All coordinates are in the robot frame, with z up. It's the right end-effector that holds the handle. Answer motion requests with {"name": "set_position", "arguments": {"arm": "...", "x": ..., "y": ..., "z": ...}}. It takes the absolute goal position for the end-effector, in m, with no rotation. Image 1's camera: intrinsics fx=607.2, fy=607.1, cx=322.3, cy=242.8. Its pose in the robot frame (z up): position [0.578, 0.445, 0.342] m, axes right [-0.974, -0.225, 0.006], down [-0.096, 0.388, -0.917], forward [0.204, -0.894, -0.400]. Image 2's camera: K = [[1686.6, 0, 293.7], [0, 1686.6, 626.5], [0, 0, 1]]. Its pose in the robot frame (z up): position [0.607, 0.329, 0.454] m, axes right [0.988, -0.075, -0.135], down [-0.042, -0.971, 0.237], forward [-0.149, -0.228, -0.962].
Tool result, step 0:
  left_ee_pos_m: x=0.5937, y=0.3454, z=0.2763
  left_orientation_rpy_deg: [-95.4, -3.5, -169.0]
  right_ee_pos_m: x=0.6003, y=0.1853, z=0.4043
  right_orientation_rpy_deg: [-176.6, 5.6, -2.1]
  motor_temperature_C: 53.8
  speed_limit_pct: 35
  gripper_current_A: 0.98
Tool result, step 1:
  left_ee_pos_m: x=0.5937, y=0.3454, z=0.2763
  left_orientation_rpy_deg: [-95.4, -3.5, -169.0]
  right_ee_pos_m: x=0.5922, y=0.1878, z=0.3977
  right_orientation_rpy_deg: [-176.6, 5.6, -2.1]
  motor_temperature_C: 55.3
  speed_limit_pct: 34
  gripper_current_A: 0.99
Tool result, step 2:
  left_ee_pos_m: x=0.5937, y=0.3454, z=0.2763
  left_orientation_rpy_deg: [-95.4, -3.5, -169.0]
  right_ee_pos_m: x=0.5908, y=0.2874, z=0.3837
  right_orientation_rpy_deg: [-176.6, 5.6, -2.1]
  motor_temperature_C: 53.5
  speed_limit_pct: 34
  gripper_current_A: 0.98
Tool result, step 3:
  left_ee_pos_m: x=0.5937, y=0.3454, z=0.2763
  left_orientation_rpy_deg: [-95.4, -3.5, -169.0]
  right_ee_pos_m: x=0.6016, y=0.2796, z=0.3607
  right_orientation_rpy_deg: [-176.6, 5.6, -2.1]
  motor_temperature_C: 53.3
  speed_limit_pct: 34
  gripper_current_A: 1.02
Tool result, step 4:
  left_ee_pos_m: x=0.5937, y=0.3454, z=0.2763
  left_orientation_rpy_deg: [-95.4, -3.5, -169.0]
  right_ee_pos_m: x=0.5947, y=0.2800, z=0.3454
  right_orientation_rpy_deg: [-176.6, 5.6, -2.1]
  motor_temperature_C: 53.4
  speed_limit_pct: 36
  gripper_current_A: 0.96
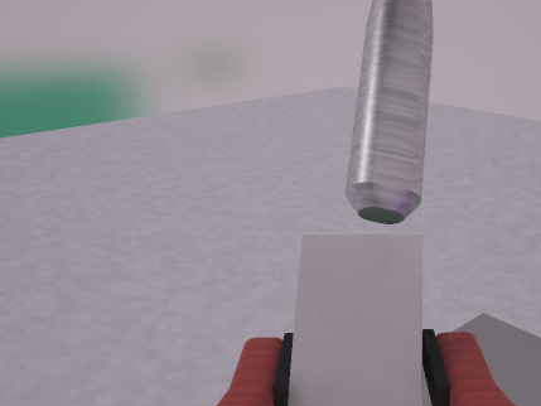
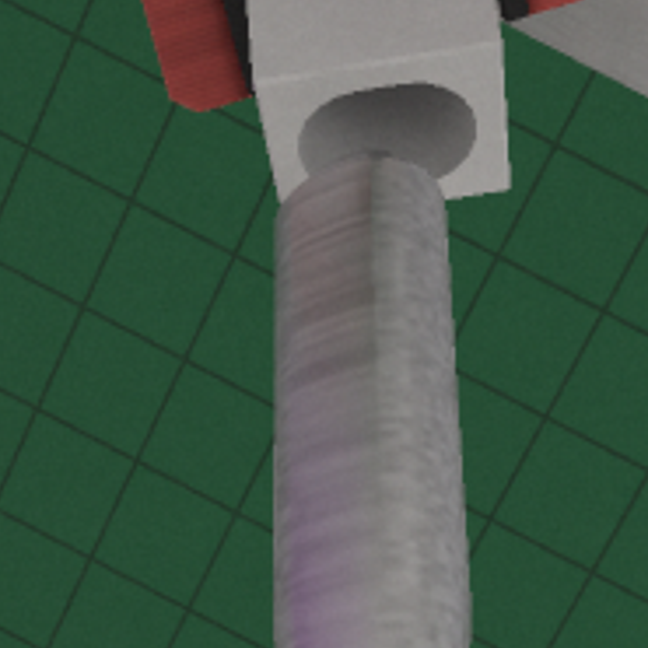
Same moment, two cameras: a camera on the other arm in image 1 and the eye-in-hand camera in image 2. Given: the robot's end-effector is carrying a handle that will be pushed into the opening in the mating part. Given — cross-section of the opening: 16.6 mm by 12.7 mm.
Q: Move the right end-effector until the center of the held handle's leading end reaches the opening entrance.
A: {"name": "set_position", "arguments": {"arm": "right", "x": 0.5970, "y": 0.2837, "z": 0.3391}}
